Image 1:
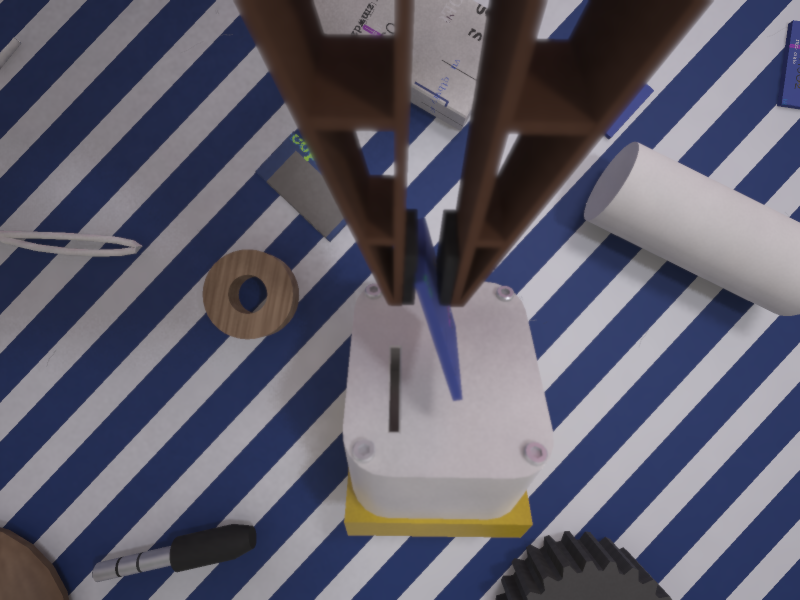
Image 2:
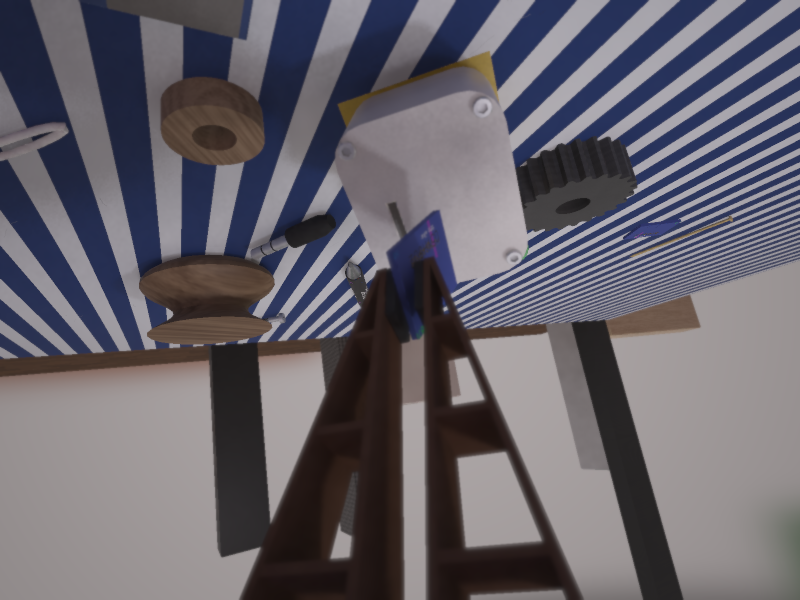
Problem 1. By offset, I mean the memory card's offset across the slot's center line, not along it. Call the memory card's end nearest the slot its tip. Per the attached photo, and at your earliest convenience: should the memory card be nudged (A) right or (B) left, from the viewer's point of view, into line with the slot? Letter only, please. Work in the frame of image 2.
B
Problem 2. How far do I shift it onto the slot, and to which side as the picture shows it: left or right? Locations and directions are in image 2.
13 mm to the left
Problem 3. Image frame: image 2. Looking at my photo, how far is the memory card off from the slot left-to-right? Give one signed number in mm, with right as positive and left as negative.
+13 mm
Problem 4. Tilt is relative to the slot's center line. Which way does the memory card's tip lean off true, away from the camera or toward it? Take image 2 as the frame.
Away
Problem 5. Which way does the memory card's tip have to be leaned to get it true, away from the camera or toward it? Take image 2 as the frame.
Toward
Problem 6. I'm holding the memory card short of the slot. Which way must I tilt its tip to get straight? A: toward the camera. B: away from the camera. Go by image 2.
A
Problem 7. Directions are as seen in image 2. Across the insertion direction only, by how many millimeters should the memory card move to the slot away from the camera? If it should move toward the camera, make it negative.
+4 mm
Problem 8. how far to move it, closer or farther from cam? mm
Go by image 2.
farther, 4 mm
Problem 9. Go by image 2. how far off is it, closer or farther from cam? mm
closer, 4 mm
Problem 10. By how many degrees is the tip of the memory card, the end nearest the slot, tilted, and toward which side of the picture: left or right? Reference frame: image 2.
20° to the right
